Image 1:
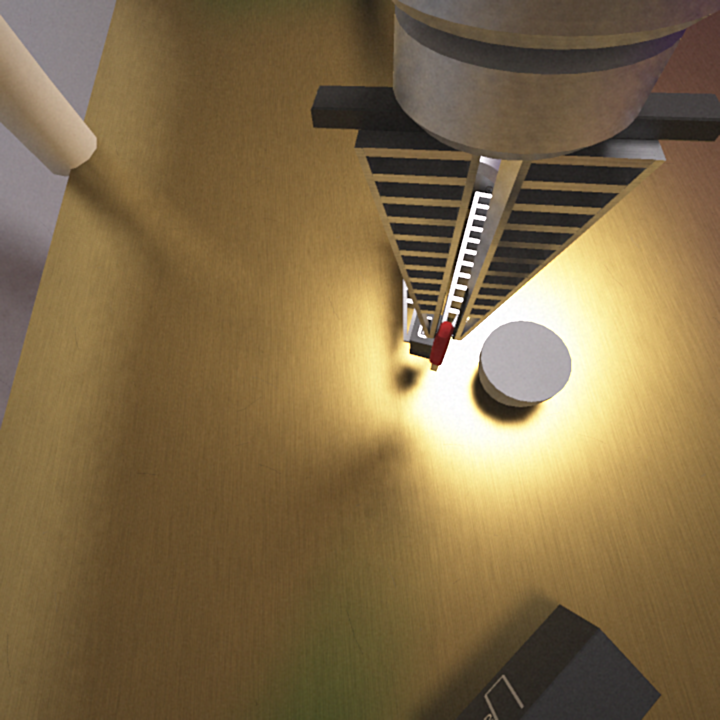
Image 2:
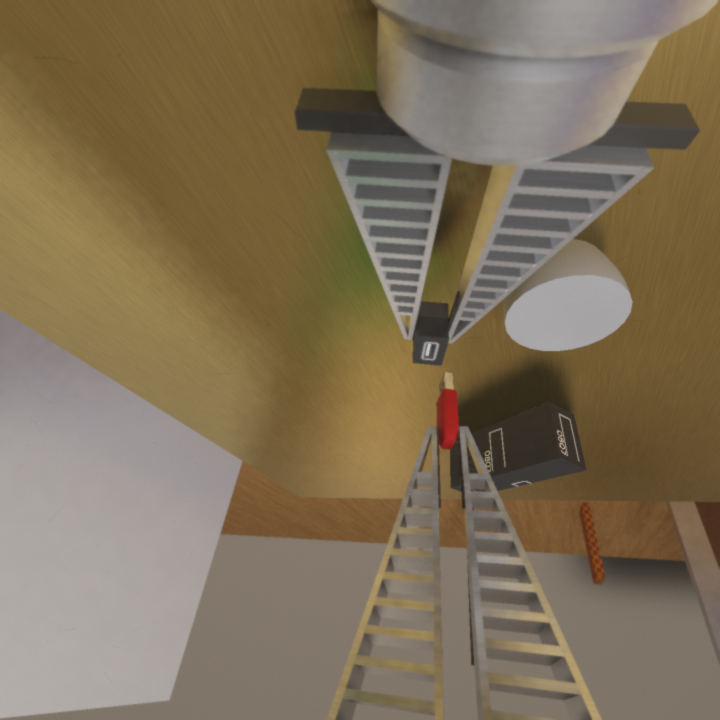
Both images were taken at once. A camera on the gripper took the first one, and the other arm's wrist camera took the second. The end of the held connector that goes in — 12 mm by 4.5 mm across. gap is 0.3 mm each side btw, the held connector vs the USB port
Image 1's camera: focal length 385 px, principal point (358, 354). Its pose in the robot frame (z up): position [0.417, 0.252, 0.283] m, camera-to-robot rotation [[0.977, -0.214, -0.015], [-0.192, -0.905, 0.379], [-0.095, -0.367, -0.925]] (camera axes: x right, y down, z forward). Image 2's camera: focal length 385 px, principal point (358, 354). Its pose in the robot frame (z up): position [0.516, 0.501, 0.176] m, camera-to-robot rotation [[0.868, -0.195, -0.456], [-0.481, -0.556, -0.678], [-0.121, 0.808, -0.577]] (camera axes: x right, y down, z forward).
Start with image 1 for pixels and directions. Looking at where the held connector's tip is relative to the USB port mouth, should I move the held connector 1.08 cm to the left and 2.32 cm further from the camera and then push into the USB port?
No. Tilt the held connector's tail end 4.8 deg nearer to the camera, pivoting on its tip. Twist it 5.4 deg anticlockwise, as seen from its tail end. Then make that move, and slide it straight in.
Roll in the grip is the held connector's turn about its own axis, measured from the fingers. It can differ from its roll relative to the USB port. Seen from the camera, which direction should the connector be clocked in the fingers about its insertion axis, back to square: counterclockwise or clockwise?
counterclockwise
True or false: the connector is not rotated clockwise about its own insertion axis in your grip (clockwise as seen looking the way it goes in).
False
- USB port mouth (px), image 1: (426, 327)
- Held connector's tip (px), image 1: (436, 363)
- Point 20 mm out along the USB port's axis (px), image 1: (428, 311)
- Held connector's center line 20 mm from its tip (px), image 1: (440, 347)
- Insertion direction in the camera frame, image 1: [0.09, 0.38, 0.92]
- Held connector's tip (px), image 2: (445, 379)
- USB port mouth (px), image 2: (429, 351)
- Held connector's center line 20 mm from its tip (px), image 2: (446, 409)
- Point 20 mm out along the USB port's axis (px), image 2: (429, 384)
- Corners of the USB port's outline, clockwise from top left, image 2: (426, 343), (436, 344), (433, 359), (423, 358)
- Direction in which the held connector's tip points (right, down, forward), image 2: [0.12, -0.74, 0.66]
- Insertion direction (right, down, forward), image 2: [0.12, -0.80, 0.59]
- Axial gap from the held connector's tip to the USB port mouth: 0.06 cm
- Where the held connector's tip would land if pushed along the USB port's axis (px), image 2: (445, 378)
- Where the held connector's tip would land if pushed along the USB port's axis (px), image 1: (436, 363)
